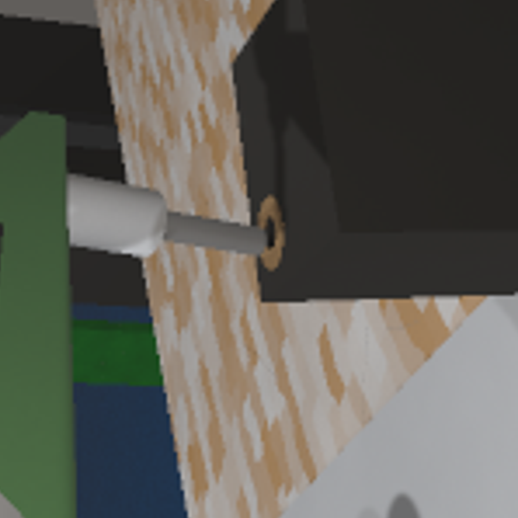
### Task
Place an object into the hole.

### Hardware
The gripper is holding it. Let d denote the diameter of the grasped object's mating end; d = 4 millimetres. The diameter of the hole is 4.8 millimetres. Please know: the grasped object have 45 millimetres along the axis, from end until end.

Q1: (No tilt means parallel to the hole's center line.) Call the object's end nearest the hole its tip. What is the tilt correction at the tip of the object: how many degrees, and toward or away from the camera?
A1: 14° toward the camera

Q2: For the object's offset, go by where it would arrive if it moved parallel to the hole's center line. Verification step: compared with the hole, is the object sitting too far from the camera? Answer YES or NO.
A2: NO

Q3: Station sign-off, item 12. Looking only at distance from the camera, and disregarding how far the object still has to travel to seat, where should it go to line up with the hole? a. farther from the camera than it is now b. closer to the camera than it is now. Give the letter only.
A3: a

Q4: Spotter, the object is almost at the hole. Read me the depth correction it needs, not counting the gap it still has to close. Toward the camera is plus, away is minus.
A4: -5.4 mm

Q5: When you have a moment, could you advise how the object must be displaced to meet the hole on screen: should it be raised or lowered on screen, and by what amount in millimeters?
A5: Raised, 1.2 mm

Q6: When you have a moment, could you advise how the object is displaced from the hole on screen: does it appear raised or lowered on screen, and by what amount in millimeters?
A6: Lowered, 1.2 mm

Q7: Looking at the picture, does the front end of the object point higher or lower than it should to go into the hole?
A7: lower

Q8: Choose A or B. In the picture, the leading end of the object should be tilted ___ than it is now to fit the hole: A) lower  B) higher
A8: B
